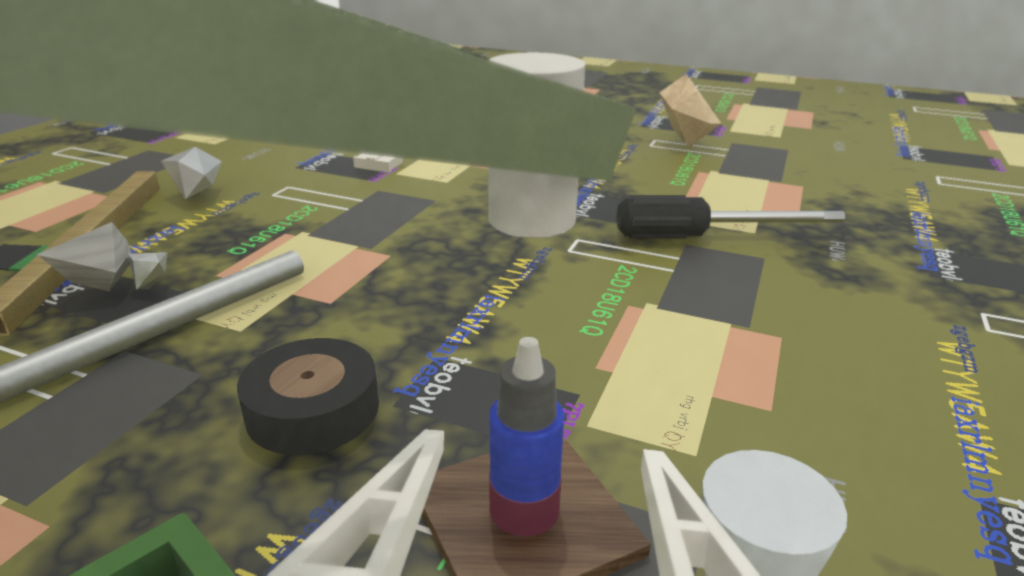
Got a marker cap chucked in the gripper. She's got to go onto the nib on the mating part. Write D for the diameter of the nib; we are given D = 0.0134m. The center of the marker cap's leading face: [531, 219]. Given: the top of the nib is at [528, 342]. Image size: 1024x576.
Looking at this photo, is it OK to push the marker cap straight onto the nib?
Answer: Yes. It's lined up and straight, so push it straight on.
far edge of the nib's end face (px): [528, 336]
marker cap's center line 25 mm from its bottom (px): [535, 88]
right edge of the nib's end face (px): [538, 342]
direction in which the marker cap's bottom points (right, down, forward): [-0.01, 0.87, 0.49]
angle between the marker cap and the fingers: 70°
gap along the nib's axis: 28.3 mm
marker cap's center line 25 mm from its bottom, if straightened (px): [535, 88]
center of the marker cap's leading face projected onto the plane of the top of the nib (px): [528, 342]
